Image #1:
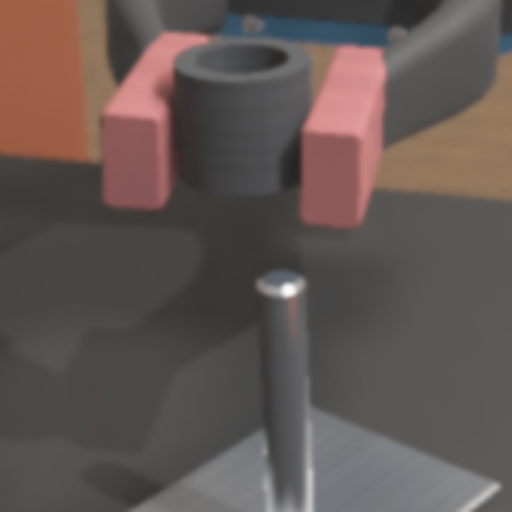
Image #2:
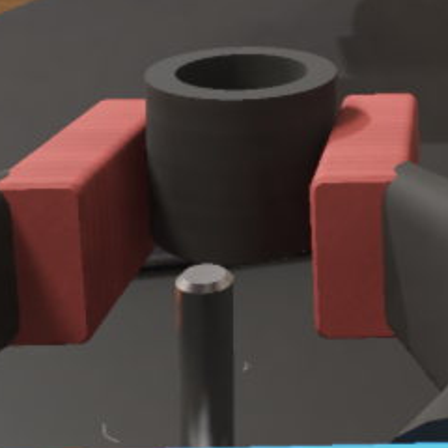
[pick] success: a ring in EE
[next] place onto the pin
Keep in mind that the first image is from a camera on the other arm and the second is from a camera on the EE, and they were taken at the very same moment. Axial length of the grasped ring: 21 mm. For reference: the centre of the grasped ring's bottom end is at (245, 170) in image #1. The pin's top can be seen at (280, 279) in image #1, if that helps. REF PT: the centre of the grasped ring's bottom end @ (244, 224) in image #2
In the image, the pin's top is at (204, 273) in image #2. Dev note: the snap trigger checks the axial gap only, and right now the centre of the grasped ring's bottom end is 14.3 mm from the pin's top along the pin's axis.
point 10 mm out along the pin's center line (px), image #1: (278, 226)
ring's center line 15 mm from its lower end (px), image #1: (243, 92)
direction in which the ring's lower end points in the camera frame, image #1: [0.01, 0.95, 0.32]
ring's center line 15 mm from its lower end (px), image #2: (242, 117)
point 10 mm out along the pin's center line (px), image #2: (203, 211)
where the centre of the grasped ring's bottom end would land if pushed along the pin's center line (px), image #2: (245, 322)
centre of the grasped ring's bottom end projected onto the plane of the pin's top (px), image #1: (248, 243)
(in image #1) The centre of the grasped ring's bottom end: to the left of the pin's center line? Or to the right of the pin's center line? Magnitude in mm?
5.4 mm left
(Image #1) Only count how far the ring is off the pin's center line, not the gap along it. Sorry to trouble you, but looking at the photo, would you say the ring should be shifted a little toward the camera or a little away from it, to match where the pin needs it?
toward
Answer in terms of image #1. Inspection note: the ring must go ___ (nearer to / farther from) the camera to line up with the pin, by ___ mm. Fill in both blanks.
Nearer to, 15.3 mm
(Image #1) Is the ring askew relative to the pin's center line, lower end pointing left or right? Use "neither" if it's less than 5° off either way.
neither
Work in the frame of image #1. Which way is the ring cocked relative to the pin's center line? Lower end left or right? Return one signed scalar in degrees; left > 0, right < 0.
1
